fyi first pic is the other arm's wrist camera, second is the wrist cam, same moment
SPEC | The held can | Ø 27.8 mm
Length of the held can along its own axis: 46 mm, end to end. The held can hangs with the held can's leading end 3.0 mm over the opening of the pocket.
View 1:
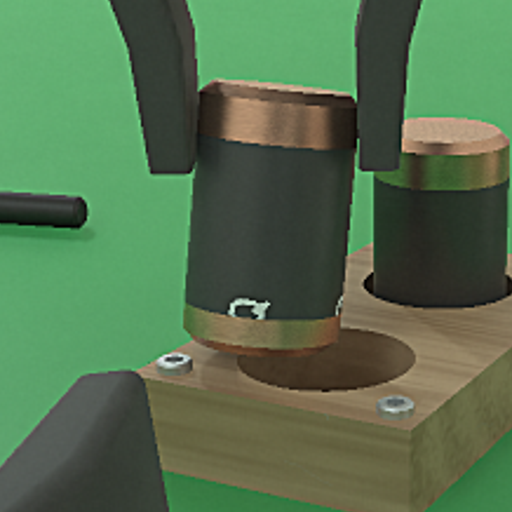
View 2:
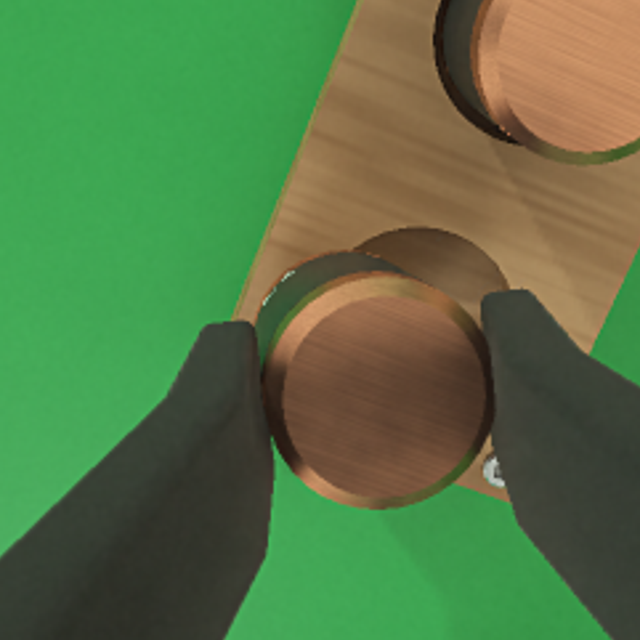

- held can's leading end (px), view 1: (260, 341)
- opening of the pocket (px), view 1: (327, 357)
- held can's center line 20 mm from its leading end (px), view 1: (269, 232)
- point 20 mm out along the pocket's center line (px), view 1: (326, 252)
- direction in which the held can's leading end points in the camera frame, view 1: [-0.11, 0.98, 0.16]
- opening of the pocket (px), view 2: (415, 326)
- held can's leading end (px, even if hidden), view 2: (341, 338)
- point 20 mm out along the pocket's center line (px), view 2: (429, 368)
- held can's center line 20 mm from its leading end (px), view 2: (357, 360)
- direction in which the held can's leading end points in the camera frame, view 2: [-0.16, -0.09, 0.98]
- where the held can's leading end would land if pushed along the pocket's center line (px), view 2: (340, 332)
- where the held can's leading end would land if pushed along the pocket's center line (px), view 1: (261, 357)
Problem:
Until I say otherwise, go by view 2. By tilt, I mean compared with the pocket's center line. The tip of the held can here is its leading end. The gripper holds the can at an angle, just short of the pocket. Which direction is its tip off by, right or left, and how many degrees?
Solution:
Left, 6 degrees
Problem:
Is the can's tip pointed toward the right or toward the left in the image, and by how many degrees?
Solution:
Toward the left, 6°
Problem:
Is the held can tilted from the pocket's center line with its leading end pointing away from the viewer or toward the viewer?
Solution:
away
